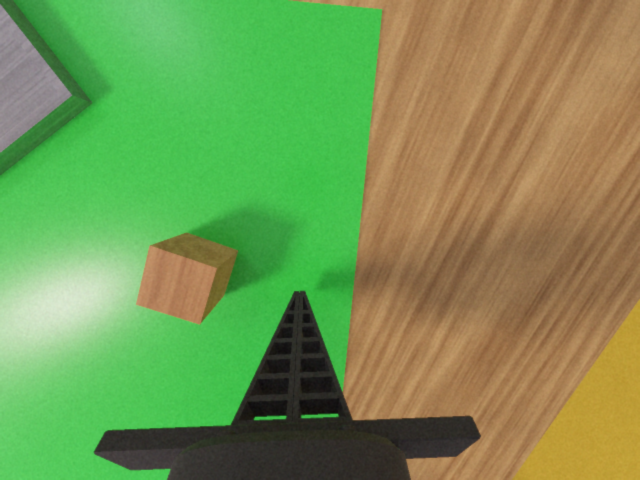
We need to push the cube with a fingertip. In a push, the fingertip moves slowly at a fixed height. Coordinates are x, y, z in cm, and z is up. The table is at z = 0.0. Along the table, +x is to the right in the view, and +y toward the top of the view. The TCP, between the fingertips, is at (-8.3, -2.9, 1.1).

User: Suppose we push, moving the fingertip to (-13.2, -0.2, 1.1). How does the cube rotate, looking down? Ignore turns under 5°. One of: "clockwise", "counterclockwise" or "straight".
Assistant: counterclockwise
